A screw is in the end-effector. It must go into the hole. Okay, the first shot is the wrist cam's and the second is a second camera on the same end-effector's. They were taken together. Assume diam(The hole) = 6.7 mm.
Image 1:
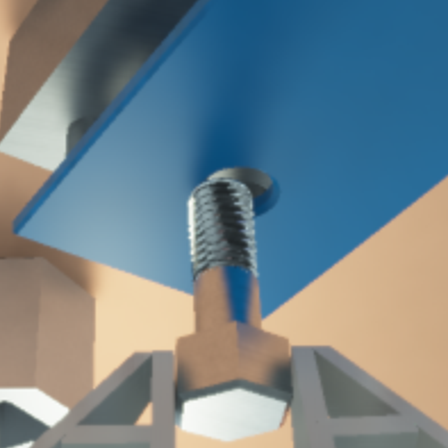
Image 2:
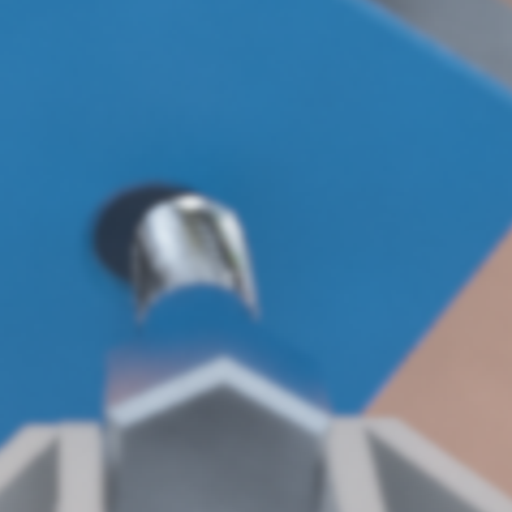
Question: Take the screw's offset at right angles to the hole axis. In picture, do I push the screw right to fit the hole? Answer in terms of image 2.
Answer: No
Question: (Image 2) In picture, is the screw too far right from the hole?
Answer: Yes
